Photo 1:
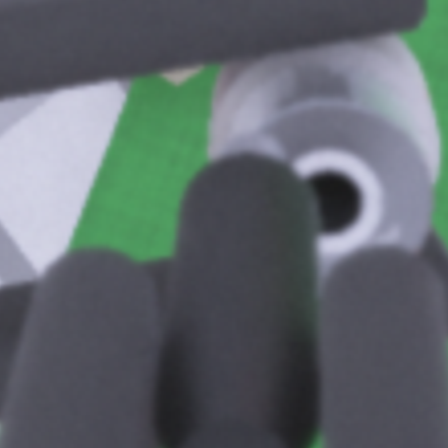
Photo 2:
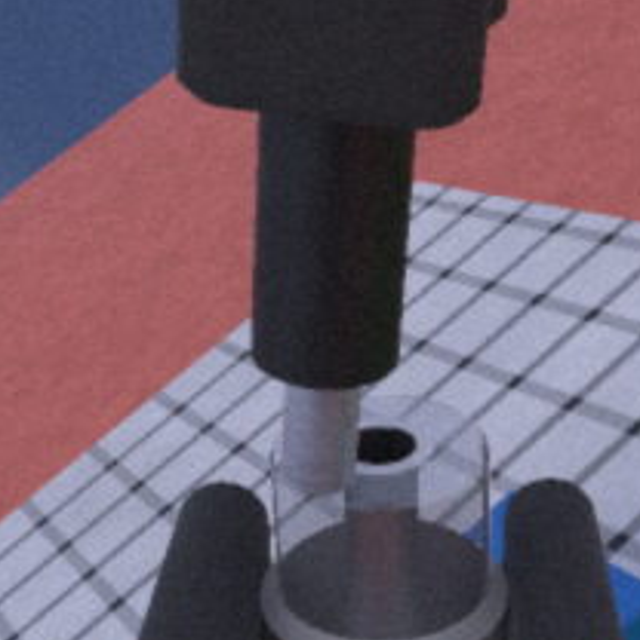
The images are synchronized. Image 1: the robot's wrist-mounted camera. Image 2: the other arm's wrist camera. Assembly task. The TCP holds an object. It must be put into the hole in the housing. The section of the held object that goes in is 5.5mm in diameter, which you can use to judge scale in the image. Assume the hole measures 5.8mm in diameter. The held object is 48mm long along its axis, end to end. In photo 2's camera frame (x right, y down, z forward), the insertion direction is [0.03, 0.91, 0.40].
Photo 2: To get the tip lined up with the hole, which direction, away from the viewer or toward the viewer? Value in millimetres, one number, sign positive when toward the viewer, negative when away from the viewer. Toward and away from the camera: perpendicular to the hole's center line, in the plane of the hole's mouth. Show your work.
Photo 2: tip at (317, 482), hole at (379, 445)
Photo 1: tip at (251, 160), hole at (328, 202)
Let g be the gap along the axis, d the offset away from photo 2's camera, and s the offset to the right in photo 2
s ≈ -4.7 mm
In photo 2 it looks -2.5 mm out along the axis: 0.86 g + 0.51 d + 0.01 s = -2.5
In photo 1 it looks -5.8 mm across the axis (right is positive): 0.99 d + 0.11 s = -5.8
Solving: g = 0.3 mm, d = -5.3 mm
Answer: -5.3

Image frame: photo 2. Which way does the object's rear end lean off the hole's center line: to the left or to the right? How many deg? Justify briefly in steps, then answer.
Tip at (317, 482)
20 mm back along its center line: (331, 238)
If it were straight, that would be at (305, 234)
The difference has a component of 25.4 px to the right
At about 14.58 px/mm, that's 25.4 / 14.58 = 1.7 mm
Its rear end leans asin(1.7 / 20) = 5° that way, so its tip points to the left
Answer: 5 degrees right

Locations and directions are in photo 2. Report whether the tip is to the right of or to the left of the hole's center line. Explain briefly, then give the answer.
Tip at (317, 482), hole at (379, 445)
Gap along the axis ≈ 0.3 mm
Pushed straight in, it lands at (318, 485)
Its miss has a component of 63.1 px to the left
Scale that way ≈ 13.29 px/mm
Offset = 63.1 / 13.29 = 4.7 mm
Answer: left

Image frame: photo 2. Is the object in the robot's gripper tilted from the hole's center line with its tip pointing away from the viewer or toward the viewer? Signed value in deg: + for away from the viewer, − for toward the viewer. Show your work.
Tip at (317, 482)
20 mm back along its center line: (331, 238)
If it were straight, that would be at (305, 234)
The difference has a component of 4.0 px toward the viewer
At about 5.77 px/mm, that's 4.0 / 5.77 = 0.7 mm
Its rear end leans asin(0.7 / 20) = 2° that way, so its tip points away from the viewer
Answer: 2
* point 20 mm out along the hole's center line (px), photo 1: (336, 290)
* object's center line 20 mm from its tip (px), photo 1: (245, 268)
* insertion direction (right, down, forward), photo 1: [-0.01, -0.18, 0.98]
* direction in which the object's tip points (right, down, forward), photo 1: [0.00, -0.27, 0.96]
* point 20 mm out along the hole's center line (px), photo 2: (372, 206)
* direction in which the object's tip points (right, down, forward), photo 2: [-0.06, 0.90, 0.43]
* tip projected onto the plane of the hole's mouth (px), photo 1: (251, 159)
